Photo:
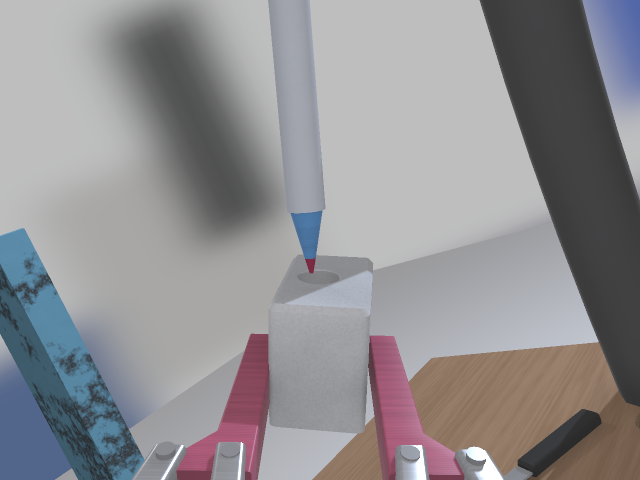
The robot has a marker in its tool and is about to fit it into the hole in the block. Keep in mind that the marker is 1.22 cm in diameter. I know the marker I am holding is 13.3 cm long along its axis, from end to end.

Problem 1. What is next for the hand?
Swing the marker's tail end 5° right and 5° towards the camera, pivoting on its leading end. Move the marker 2.4 mm right and 0.8 mm away from the camera. Then guide it straight in.
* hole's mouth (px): (319, 276)
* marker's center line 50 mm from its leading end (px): (298, 115)
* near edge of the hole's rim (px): (319, 283)
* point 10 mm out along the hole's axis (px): (319, 247)
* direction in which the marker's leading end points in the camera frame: [0.08, 0.98, 0.20]
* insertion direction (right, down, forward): [-0.02, 0.96, 0.29]
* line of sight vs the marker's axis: 76°
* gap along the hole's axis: 1.4 mm
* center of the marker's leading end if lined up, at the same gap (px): (319, 272)
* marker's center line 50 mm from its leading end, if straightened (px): (313, 115)
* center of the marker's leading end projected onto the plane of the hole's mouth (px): (311, 277)
